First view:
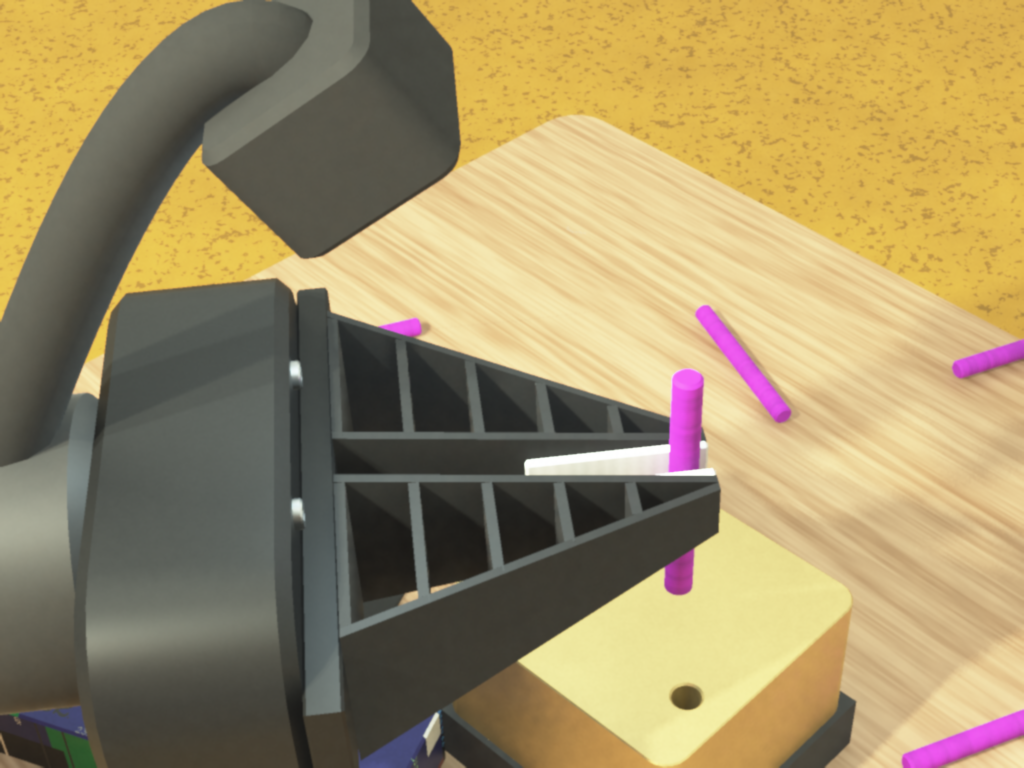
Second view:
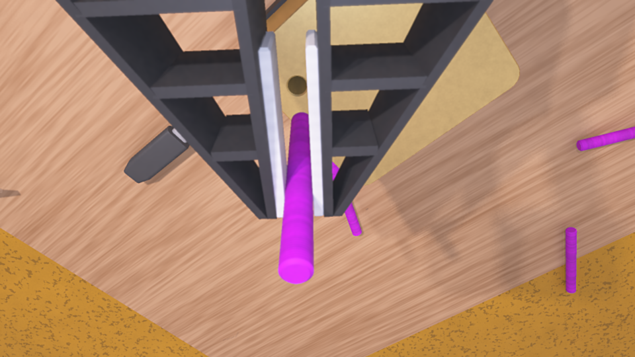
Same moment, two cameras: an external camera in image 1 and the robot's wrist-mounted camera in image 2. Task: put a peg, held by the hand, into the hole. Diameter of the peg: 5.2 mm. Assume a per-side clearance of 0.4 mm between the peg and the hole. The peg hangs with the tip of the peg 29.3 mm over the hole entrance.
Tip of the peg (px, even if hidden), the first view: x=678, y=587
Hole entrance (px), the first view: x=686, y=696
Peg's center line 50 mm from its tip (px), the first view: x=688, y=379
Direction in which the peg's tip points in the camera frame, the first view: [0.03, 0.76, 0.65]
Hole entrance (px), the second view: x=297, y=86
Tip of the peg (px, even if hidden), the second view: x=301, y=120
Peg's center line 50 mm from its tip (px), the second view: x=296, y=271
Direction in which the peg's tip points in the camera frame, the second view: [-0.01, -0.55, 0.83]
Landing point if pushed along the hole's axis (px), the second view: x=303, y=78
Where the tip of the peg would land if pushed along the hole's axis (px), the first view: x=673, y=689
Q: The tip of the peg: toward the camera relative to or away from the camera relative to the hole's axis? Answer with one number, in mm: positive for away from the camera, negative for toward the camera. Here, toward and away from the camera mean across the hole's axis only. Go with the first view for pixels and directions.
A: 1.4
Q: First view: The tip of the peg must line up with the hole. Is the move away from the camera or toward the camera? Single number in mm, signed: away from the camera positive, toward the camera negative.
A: -1.4
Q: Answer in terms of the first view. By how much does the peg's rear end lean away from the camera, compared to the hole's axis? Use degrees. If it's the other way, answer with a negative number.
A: 0.0
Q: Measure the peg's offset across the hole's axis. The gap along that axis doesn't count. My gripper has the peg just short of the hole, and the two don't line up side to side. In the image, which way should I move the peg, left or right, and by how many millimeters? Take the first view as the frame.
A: Right, 2.6 mm
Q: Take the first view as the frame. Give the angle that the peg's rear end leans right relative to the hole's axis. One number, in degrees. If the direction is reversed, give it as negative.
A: 0.0
